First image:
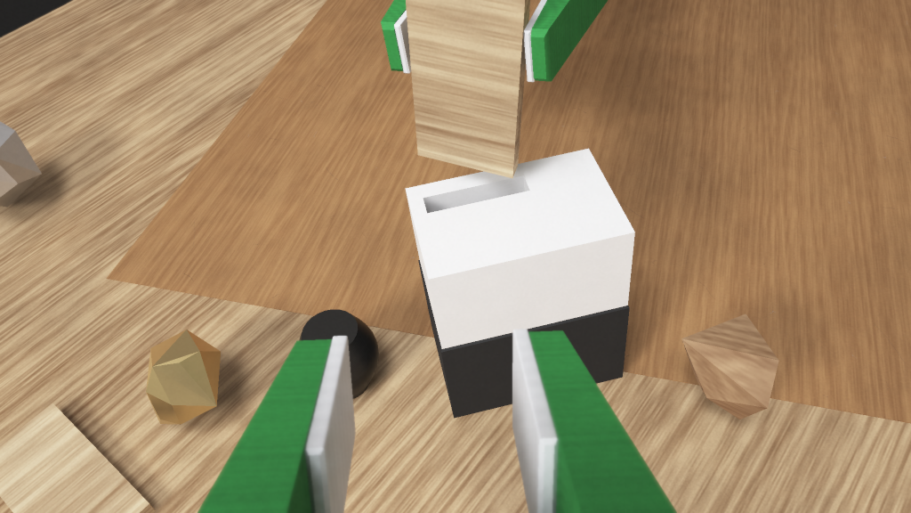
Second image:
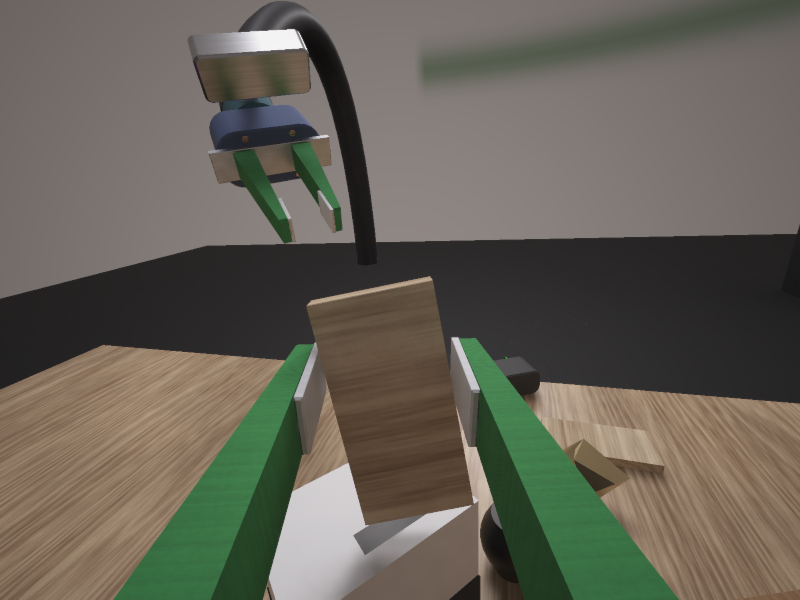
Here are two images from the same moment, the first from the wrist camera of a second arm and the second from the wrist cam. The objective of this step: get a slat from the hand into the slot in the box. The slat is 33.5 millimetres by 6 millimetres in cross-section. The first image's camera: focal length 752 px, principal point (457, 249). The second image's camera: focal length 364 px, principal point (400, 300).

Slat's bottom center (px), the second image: (418, 508)
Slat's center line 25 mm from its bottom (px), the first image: (467, 105)
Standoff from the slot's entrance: 9.0 mm
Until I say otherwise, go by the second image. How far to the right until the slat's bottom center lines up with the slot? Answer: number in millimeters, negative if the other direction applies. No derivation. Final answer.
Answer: -4.3
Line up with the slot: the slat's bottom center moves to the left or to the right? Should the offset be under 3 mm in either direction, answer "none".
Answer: Left
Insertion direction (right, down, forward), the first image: [0.10, 0.69, 0.72]
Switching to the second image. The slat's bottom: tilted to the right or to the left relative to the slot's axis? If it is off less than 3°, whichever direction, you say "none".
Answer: Right
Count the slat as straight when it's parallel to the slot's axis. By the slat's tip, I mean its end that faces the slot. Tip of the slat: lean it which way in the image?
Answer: Left
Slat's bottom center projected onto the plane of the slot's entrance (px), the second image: (420, 529)
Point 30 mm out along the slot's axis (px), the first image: (468, 122)
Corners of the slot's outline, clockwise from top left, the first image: (422, 197), (523, 175), (530, 190), (427, 213)
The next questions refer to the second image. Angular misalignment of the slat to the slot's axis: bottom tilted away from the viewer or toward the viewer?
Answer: Toward
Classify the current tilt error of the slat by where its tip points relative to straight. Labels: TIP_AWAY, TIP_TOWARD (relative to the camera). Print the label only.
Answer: TIP_TOWARD
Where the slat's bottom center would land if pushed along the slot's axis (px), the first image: (469, 181)
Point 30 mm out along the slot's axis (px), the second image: (399, 440)
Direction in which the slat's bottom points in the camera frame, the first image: [0.01, 0.59, 0.81]
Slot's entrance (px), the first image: (476, 194)
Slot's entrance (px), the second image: (406, 514)
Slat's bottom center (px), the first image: (467, 160)
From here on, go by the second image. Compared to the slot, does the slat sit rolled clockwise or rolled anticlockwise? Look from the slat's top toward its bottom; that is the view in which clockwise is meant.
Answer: Clockwise
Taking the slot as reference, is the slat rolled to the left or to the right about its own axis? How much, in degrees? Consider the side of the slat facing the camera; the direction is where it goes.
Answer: 32° left
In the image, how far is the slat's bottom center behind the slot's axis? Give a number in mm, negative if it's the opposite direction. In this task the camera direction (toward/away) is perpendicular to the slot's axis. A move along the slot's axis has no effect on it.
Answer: -5.9
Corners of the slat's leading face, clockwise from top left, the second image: (366, 510), (470, 490), (474, 505), (365, 526)
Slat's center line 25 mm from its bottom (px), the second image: (403, 438)
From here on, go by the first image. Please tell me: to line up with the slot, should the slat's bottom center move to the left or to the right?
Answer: Right
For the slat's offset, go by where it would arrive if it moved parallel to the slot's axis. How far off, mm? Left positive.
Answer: 1.6 mm
